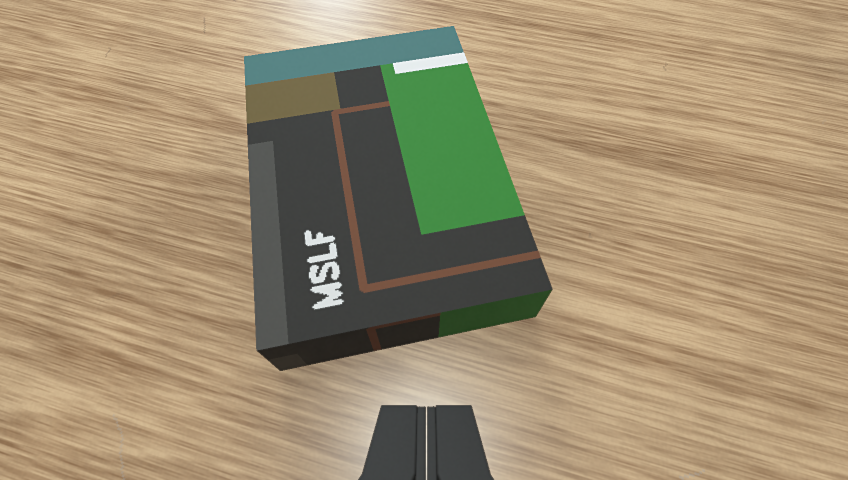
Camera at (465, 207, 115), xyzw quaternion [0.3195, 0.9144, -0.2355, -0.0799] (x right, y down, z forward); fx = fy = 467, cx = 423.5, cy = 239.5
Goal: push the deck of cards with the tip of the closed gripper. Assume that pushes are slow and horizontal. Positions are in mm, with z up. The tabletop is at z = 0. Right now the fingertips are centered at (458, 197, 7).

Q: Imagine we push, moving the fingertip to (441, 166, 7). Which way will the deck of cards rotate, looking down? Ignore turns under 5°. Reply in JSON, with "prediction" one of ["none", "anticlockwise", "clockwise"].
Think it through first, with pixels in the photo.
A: The push goes from (426, 432) to (400, 284).
In the photo, it goes mostly up.
The center of mass is at (378, 176).
The push's line passes through the center of mass.
Pushing up, through the center of mass, slides it with almost no turn.
Answer: {"prediction": "none"}

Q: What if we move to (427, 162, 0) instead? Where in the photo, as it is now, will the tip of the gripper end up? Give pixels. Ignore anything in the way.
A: (433, 255)
